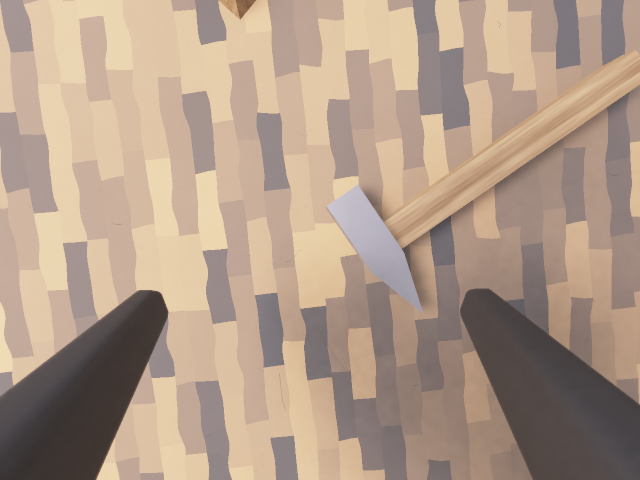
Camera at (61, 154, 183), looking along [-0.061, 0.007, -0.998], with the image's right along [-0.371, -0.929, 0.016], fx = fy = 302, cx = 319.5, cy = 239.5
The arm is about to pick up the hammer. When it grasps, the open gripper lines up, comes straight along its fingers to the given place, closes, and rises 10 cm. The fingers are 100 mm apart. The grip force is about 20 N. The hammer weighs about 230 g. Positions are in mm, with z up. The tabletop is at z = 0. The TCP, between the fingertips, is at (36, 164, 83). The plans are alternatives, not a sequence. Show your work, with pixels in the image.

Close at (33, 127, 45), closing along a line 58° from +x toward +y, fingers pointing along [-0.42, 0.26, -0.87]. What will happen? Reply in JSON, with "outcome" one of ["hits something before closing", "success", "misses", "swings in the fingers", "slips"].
Open fingertips: (285, 238) and (496, 276)
Their height above the table: 45 mm
Way in: clear.
Between the pads: nothing. They close 24 mm short of it.
Answer: {"outcome": "misses"}

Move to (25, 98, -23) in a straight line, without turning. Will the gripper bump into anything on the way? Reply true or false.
Path of the gripper's tip: (315, 302) to (410, 241)
Height above the table: 83 mm to -23 mm
After 96 mm, a finger hits the table at (312, 256).
Answer: true

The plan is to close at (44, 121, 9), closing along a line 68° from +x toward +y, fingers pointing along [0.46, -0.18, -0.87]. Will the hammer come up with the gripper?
Open fingertips: (292, 228) and (464, 228)
Their height above the table: 9 mm
Way in: clear.
The fingers overlap it by 17 mm from their tips.
Width at the pads: 55 mm
Once gripped, the pads press on it about 10° from head-on.
Weight: about 230 g
Center of mass: (388, 231)
The pads can hold that.
Answer: Yes.

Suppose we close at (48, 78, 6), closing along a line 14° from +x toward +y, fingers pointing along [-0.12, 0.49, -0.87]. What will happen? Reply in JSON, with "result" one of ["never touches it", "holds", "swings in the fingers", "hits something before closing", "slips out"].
Open fingertips: (395, 124) and (490, 263)
Their height above the table: 6 mm
Way in: clear.
The fingers overlap it by 15 mm from their tips.
Width at the pads: 18 mm
Once gripped, the pads press on it head-on.
Weight: about 230 g
Center of mass: (388, 231)
The pads can hold that.
Answer: {"result": "holds"}
